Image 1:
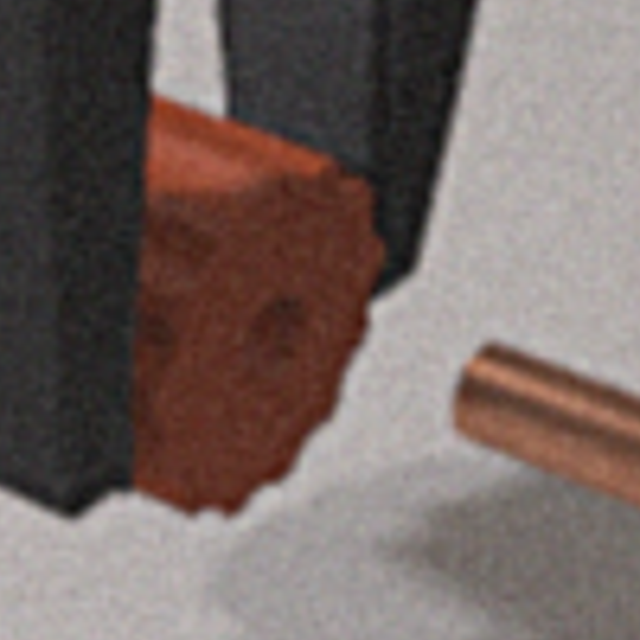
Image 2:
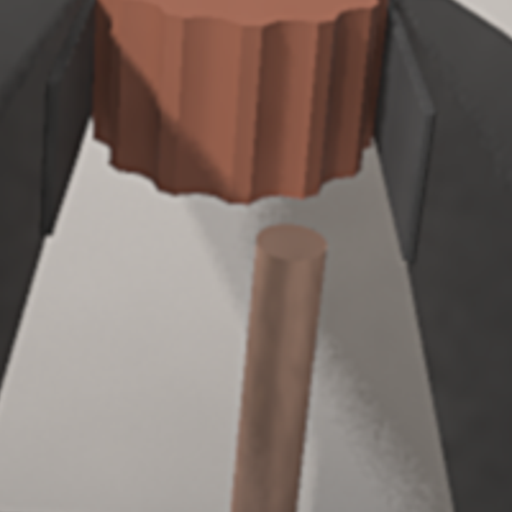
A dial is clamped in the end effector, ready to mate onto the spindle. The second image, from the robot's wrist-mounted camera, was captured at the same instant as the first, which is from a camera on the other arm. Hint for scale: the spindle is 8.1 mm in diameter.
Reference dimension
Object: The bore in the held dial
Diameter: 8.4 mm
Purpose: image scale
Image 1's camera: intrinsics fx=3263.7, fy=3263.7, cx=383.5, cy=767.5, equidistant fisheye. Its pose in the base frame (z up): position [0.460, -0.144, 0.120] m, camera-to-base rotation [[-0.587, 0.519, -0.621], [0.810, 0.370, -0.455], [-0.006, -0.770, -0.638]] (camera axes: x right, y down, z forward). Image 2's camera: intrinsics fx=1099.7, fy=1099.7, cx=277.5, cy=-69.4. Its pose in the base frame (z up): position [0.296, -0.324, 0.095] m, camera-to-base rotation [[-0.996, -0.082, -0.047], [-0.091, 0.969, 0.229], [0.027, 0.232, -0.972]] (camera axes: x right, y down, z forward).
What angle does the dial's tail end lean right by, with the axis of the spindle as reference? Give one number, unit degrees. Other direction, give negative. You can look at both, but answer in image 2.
-1

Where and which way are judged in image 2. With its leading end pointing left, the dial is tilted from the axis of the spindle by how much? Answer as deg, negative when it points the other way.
-1

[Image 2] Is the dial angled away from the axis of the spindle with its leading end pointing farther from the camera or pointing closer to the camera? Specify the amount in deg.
farther, 3 deg

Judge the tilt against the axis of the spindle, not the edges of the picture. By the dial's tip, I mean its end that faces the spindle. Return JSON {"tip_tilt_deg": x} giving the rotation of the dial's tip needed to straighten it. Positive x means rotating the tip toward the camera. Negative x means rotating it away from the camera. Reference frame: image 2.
{"tip_tilt_deg": 3}

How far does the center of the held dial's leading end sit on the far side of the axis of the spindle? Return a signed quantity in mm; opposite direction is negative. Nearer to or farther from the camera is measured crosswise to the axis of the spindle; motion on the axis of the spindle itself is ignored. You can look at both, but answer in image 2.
-3.5

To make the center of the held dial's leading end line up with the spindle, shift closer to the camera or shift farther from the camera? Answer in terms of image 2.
farther
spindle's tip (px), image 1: (480, 390)
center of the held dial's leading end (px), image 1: (272, 343)
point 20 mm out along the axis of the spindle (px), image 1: (273, 311)
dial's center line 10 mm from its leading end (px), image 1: (169, 299)
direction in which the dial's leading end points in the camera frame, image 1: [0.82, 0.40, -0.40]
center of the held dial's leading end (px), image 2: (233, 131)
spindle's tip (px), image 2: (291, 241)
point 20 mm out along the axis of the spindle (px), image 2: (308, 74)
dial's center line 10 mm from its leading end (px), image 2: (238, 44)
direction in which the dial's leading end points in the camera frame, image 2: [-0.07, 0.96, 0.29]
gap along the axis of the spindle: 14.1 mm
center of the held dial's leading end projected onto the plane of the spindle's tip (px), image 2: (222, 250)
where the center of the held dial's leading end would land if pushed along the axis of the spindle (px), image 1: (422, 401)

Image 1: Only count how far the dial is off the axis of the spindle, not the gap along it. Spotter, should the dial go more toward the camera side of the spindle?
No

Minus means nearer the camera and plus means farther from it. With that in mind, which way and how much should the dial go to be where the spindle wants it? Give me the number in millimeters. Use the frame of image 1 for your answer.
+7.9 mm
